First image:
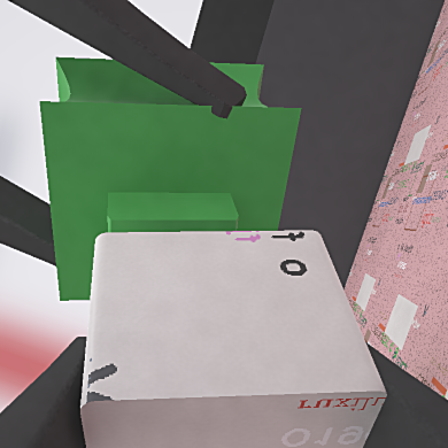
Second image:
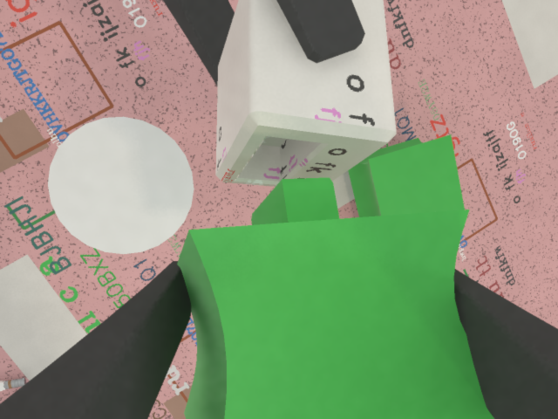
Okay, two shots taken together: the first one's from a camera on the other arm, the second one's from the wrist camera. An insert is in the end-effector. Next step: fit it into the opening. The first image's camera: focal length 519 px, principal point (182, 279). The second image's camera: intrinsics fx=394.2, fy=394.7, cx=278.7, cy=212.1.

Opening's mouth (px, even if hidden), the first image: (212, 274)
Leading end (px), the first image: (173, 241)
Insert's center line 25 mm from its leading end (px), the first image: (165, 191)
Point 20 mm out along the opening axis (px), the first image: (203, 219)
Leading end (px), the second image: (286, 197)
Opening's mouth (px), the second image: (275, 164)
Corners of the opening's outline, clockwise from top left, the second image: (268, 138), (323, 145), (280, 184), (237, 180)
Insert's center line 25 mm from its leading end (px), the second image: (301, 298)
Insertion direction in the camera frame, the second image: [-0.02, -0.97, 0.24]
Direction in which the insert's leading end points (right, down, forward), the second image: [-0.14, -0.96, 0.23]
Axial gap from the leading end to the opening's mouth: 12 mm
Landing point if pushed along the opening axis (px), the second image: (285, 154)
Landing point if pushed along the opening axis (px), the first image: (176, 275)

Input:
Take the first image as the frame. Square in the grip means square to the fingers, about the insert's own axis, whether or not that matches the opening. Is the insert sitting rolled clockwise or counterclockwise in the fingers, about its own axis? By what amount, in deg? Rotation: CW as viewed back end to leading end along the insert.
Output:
17° clockwise

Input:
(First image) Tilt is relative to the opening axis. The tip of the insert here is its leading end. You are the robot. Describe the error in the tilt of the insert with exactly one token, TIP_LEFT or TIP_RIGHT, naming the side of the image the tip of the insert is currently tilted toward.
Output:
TIP_RIGHT

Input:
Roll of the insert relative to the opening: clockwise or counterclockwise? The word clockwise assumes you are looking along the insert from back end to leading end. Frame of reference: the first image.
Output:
Counterclockwise

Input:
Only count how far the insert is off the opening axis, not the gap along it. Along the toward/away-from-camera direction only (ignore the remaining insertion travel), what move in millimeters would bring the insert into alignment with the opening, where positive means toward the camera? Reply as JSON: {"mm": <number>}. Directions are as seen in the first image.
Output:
{"mm": -1}

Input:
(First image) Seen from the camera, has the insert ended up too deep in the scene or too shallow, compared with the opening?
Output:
Too shallow

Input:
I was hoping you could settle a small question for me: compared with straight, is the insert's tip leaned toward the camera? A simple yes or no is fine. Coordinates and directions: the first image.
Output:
Yes

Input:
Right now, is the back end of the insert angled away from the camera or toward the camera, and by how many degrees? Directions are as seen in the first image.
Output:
Away from the camera, 6 degrees

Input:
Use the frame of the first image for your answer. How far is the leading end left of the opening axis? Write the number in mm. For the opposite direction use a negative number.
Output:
8
